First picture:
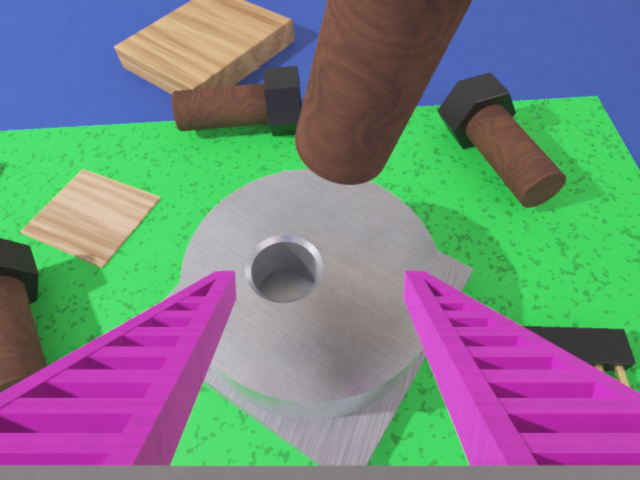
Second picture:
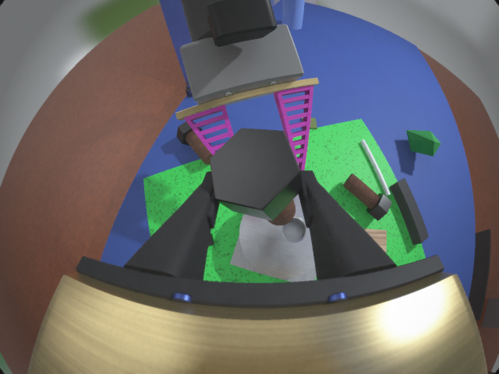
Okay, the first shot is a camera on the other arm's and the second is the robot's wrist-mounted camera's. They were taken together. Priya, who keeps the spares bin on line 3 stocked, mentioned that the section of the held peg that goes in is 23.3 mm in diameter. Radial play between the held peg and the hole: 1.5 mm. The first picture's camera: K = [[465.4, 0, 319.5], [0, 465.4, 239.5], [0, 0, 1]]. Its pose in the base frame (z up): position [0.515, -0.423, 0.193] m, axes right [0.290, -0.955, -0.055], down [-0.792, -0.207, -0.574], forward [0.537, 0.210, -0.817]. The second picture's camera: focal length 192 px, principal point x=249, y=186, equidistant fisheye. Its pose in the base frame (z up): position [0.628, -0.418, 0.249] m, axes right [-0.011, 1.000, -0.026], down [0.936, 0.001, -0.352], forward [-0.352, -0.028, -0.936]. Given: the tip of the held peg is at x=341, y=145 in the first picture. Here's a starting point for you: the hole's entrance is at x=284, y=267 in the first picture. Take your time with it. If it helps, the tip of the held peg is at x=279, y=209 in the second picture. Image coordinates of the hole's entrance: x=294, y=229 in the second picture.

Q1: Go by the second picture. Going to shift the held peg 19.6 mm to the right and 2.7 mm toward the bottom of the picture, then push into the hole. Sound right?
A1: No. Tilt the held peg's rear end 11° to the right, pivoting on its tip. Then make that move, and guide it straight in.
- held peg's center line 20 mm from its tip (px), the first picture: x=365, y=82
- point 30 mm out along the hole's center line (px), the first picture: x=279, y=224
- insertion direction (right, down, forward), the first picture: [-0.02, 0.54, 0.84]
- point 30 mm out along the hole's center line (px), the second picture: x=298, y=224
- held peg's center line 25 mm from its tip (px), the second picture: x=273, y=199
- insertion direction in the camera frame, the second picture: [0.11, 0.37, 0.92]
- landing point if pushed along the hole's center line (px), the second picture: x=276, y=227
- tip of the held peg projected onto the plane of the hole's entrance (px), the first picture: x=330, y=286
